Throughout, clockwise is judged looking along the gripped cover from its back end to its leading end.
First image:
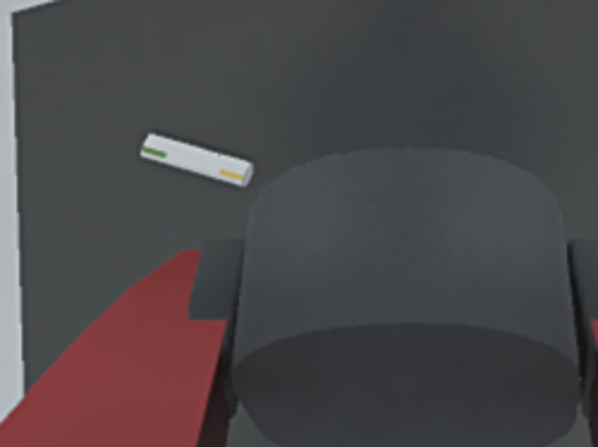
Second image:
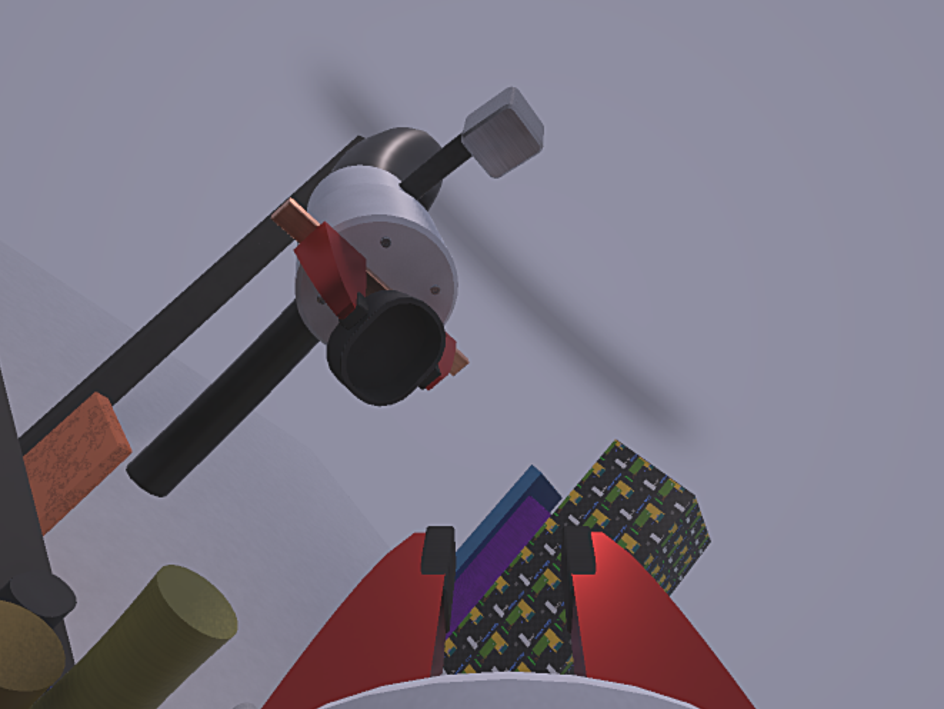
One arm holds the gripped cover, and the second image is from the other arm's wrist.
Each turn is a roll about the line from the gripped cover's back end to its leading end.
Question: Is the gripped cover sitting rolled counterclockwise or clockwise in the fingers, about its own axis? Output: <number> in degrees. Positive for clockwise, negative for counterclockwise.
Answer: -5
